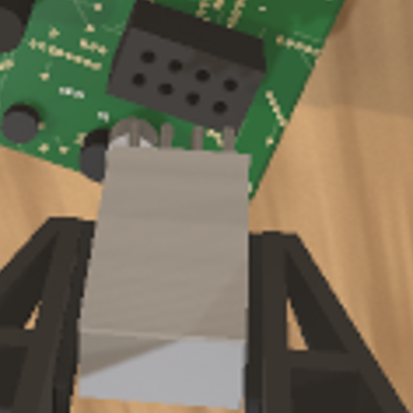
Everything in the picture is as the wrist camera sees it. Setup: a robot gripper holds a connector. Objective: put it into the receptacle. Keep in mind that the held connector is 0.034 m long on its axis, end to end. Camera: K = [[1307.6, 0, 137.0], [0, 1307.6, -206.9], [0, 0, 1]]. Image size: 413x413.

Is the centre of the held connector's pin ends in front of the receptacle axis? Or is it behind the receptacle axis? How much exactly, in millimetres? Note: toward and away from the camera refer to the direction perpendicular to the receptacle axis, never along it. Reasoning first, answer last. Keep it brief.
Tip at [182, 142], receptacle at [184, 83]
Gap along the axis ≈ 10.8 mm
Pushed straight in, it lands at [187, 88]
Its miss has a component of 5.0 px away from the viewer
Scale that way ≈ 7.05 px/mm
Offset = 5.0 / 7.05 = 0.7 mm
Answer: 0.7 mm behind
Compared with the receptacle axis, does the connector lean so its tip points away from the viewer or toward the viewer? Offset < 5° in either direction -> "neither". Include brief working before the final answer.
If it were straight, the connector would be seen about 36° from end-on
It's seen about 36° from end-on
Its back end leans 36 - 36 = 0°
Answer: neither
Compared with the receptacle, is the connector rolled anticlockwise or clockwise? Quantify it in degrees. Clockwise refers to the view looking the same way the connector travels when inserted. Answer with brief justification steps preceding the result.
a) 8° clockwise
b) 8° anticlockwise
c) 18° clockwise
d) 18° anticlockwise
Across its tip, its midline runs from [131, 139] to [233, 145]
Matched to the receptacle, that would run from [134, 126] to [230, 158]
So it's rolled about 18° anticlockwise
Answer: d
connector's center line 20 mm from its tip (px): [170, 263]
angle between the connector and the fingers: 0°
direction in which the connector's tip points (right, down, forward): [0.09, -0.35, 0.93]
